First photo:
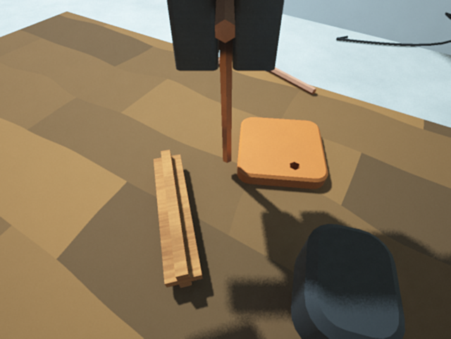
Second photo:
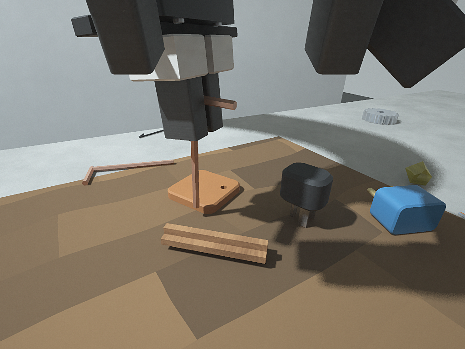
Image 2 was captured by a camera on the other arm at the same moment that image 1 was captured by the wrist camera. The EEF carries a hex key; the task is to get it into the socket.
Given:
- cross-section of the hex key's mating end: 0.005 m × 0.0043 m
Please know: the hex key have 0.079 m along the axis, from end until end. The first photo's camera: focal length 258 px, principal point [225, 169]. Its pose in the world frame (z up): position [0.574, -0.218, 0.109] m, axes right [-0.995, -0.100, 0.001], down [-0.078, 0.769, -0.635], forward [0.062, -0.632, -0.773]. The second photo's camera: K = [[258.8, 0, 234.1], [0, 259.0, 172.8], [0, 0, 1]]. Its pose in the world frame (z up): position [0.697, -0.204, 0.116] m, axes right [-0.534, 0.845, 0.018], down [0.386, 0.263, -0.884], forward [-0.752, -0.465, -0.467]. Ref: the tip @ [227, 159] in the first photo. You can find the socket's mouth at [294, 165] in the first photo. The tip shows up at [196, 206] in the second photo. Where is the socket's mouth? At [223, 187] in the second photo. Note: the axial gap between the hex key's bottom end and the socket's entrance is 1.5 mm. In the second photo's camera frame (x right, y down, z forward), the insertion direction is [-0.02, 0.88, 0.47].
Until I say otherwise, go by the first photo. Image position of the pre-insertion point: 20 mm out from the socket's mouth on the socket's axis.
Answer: [303, 137]

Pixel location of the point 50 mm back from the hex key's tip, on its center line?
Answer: [226, 71]

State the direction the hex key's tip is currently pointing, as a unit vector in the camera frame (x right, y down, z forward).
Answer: [0.01, 0.61, 0.80]

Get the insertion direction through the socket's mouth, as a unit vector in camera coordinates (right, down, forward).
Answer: [0.00, 0.63, 0.77]

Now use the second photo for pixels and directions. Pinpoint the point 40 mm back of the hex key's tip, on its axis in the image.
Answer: [194, 156]

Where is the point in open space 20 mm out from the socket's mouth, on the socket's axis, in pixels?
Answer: [223, 165]

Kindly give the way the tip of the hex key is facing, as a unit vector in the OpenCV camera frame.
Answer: [-0.05, 0.87, 0.49]

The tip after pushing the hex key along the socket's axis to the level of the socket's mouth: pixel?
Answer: [196, 208]

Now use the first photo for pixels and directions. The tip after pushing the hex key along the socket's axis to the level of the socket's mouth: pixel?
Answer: [227, 161]

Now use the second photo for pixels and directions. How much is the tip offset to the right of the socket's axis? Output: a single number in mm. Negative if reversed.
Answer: -21.0

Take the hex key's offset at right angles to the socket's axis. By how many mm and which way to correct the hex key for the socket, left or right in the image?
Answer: 21.0 mm right

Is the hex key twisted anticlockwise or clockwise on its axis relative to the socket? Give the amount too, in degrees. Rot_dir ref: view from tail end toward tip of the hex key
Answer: Can't tell exactly from this view: probably between 1 degree anticlockwise and 29 degrees anticlockwise. A closer look or another angle would help.

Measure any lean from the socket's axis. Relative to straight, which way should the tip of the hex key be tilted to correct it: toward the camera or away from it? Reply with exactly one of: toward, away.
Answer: toward

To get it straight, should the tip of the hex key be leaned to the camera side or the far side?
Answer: Lean it 2° to the camera side.

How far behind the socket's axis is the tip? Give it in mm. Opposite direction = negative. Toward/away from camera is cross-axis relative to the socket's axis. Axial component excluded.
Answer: -28.0

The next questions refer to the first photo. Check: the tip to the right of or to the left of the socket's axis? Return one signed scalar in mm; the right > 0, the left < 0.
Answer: -34.7
